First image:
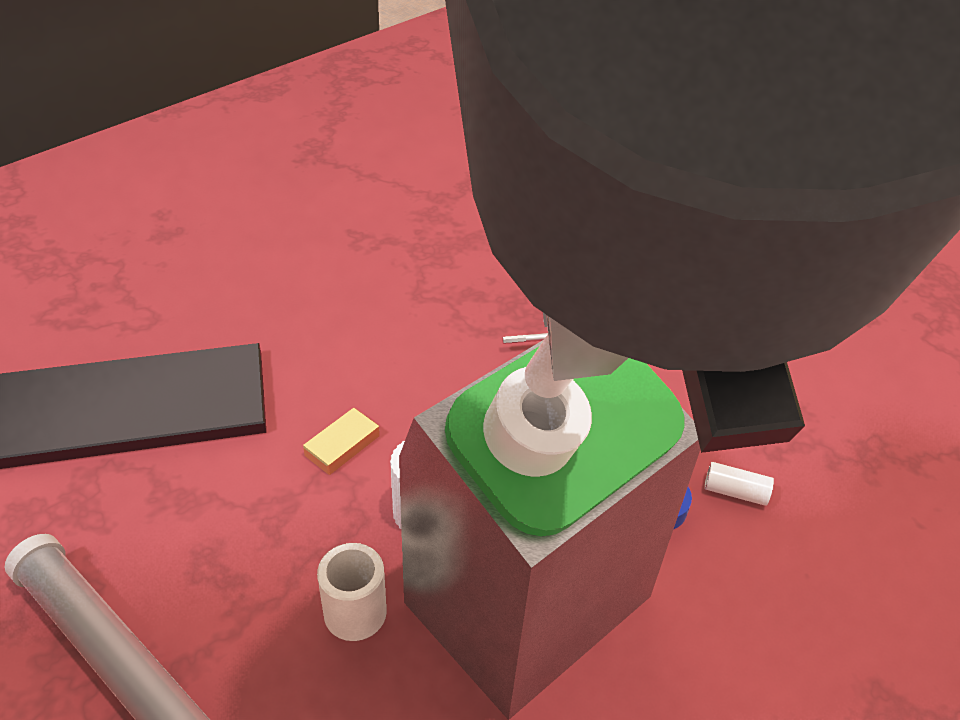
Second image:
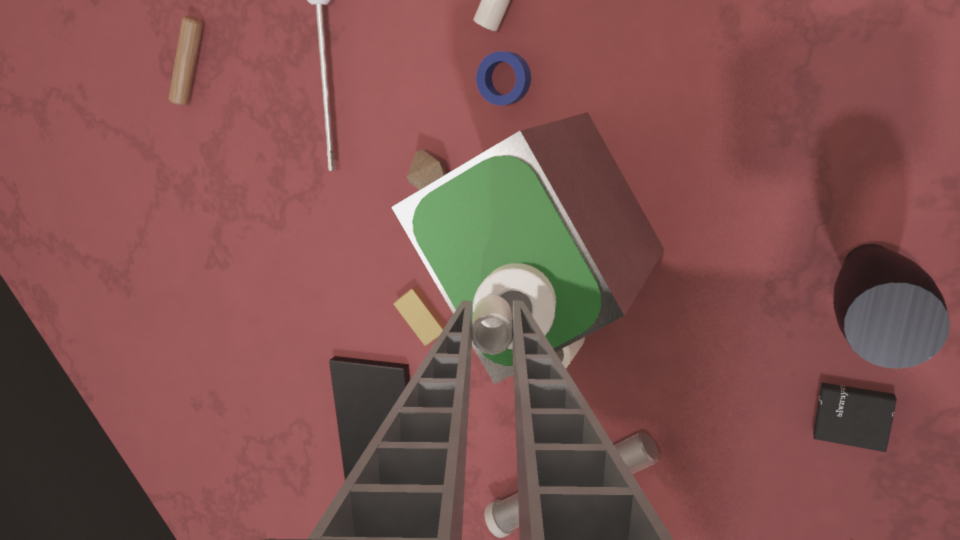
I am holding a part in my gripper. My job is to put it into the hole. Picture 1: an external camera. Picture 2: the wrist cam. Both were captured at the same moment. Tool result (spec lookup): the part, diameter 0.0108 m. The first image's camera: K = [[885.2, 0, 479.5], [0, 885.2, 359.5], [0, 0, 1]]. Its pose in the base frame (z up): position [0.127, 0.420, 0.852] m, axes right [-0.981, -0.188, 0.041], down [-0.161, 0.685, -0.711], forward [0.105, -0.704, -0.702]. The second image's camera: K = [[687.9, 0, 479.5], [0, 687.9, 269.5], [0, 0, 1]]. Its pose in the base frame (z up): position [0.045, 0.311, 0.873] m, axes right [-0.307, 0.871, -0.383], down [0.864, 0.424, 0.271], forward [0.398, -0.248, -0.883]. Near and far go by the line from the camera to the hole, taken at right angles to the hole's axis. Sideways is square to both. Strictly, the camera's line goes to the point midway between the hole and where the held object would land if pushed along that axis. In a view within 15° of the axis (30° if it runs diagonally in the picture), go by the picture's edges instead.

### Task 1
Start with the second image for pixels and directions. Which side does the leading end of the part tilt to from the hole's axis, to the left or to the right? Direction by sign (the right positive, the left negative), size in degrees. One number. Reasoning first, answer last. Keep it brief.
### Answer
Leading end at (492, 313)
20 mm back along its center line: (492, 331)
If it were straight, that would be at (483, 328)
The difference has a component of 8.4 px to the right
At about 3.85 px/mm, that's 8.4 / 3.85 = 2.2 mm
Its tail end leans asin(2.2 / 20) = 6° that way, so its leading end points to the left
=> -6
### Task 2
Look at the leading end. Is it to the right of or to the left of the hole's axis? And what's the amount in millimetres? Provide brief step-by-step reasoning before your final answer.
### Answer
Leading end at (492, 313), hole at (513, 309)
Gap along the axis ≈ 5.3 mm
Pushed straight in, it lands at (494, 309)
Its miss has a component of 19.1 px to the left
Scale that way ≈ 3.39 px/mm
Offset = 19.1 / 3.39 = 5.6 mm
=> left, 5.6 mm
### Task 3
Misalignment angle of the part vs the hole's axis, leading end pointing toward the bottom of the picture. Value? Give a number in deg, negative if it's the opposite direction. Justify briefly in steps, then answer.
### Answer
Leading end at (492, 313)
20 mm back along its center line: (492, 331)
If it were straight, that would be at (483, 328)
The difference has a component of 2.7 px toward the bottom of the picture
At about 3.79 px/mm, that's 2.7 / 3.79 = 0.7 mm
Its tail end leans asin(0.7 / 20) = 2° that way, so its leading end points toward the top of the picture
=> -2
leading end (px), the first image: (546, 377)
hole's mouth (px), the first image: (545, 408)
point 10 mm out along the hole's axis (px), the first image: (557, 388)
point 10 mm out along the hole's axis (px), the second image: (510, 316)
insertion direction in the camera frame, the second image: [0.13, -0.13, 0.98]
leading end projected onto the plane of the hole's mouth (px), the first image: (539, 387)
